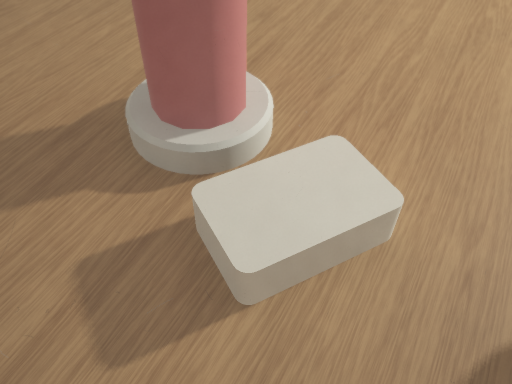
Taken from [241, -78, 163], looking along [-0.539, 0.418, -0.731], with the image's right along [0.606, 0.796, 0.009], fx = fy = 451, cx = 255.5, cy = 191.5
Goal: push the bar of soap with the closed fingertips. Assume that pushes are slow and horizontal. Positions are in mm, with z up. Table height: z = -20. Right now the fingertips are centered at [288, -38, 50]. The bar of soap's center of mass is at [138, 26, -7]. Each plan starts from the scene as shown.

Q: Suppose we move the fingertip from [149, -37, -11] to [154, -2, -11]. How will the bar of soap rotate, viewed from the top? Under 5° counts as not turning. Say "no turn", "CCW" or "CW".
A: CCW

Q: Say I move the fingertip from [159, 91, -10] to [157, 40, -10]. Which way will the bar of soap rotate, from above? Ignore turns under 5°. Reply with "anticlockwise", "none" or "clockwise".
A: clockwise

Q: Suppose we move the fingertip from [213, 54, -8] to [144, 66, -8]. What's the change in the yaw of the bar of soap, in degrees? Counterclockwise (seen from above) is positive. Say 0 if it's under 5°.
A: 33

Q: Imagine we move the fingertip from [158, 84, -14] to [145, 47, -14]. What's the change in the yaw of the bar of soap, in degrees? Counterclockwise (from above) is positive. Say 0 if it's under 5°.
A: 0
